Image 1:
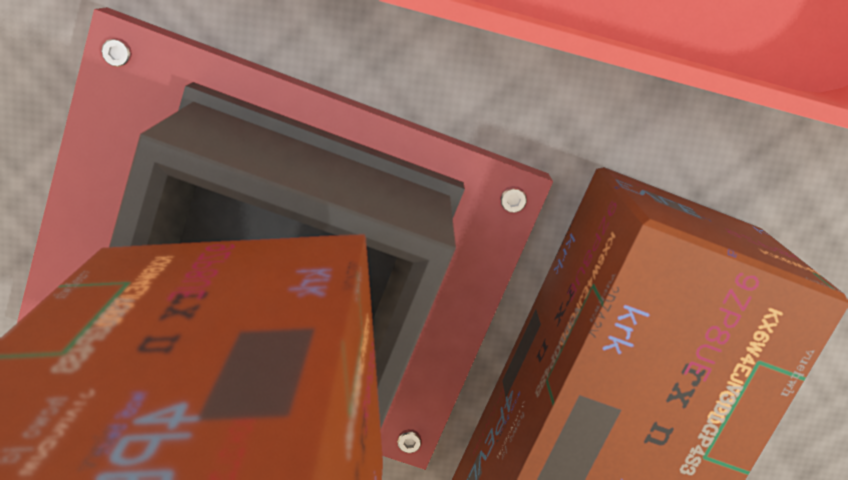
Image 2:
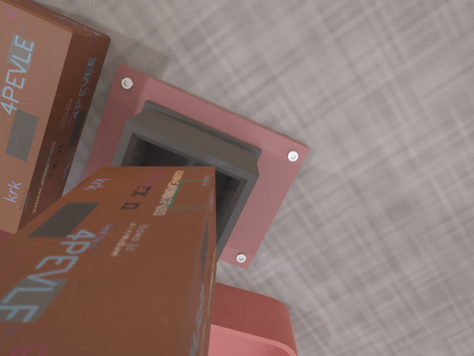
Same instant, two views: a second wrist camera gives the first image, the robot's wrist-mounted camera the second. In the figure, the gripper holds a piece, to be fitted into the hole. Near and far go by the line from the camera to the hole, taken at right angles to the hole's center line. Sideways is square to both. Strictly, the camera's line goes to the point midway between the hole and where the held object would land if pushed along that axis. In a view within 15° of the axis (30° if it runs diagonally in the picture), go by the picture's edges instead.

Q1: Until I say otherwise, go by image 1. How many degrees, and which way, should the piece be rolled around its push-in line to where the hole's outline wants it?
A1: 23.9° clockwise.

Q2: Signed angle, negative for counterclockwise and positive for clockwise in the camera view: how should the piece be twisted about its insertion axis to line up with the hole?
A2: 23.9°

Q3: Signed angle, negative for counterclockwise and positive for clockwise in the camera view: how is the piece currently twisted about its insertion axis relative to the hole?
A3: -23.9°

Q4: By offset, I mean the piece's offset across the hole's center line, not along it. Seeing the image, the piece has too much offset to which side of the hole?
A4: The right

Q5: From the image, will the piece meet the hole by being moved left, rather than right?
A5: Yes
